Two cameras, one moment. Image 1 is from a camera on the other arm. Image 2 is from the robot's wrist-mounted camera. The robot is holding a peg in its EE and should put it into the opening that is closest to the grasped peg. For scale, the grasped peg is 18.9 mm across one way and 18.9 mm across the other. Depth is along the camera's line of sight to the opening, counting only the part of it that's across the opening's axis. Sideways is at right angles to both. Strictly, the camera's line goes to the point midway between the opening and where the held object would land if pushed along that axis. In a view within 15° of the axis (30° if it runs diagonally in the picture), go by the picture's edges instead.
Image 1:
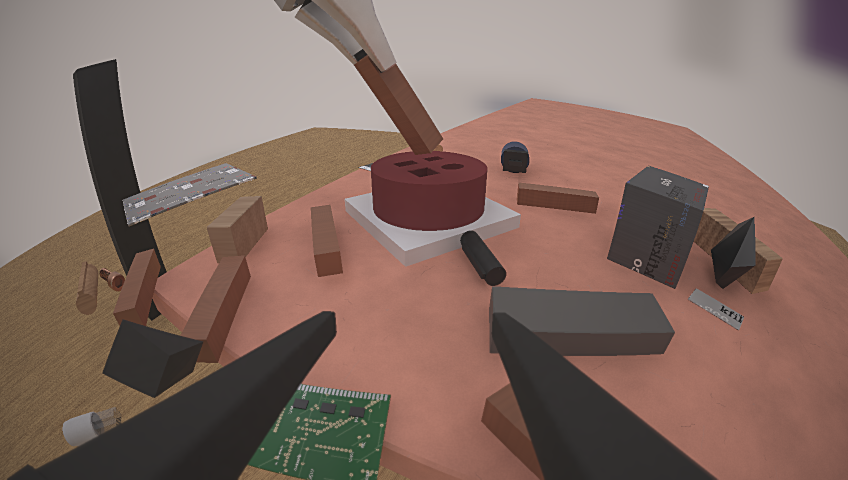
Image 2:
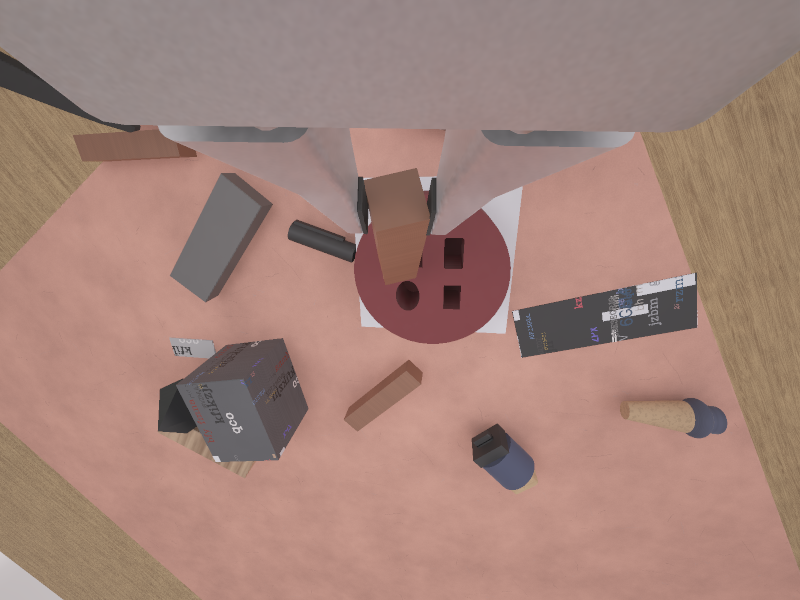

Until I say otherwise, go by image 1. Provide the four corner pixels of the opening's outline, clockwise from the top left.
(407, 170), (427, 167), (440, 173), (420, 177)

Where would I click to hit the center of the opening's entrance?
(423, 171)

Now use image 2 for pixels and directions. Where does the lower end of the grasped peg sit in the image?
(396, 266)

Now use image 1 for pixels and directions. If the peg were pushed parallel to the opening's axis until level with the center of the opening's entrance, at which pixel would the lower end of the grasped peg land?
(429, 172)

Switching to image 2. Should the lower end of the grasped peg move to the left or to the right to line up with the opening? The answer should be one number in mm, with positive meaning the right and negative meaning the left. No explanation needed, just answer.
2

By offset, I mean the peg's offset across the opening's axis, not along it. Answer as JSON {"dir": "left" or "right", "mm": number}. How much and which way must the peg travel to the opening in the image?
{"dir": "right", "mm": 2}

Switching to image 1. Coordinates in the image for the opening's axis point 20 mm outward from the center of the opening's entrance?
(423, 148)

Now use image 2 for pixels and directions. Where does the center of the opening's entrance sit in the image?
(407, 253)

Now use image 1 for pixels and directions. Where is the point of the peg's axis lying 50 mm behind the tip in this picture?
(396, 96)

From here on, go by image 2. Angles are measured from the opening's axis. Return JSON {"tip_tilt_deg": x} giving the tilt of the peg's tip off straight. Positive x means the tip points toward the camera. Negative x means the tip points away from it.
{"tip_tilt_deg": -31}

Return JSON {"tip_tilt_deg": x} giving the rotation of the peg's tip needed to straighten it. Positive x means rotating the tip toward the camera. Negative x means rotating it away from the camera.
{"tip_tilt_deg": 31}

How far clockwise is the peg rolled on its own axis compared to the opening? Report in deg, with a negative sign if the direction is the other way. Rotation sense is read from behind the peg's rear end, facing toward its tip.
-15

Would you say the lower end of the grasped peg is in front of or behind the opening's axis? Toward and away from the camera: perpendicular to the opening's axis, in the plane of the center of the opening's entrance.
behind

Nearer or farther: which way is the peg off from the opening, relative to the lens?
Farther

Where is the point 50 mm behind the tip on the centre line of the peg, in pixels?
(396, 238)

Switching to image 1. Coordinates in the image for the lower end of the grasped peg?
(429, 147)

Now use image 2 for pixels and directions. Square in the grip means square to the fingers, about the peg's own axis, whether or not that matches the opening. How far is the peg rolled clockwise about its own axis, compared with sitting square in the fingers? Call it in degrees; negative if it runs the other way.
-15

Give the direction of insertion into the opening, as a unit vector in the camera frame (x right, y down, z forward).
[0.16, -0.38, 0.91]

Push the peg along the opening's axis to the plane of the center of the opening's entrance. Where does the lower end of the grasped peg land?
(401, 257)

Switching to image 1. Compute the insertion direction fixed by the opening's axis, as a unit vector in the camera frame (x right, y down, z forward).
[0.00, 0.88, 0.48]

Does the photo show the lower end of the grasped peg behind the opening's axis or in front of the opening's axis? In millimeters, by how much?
in front, 1 mm

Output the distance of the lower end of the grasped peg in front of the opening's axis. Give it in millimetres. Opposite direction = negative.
1
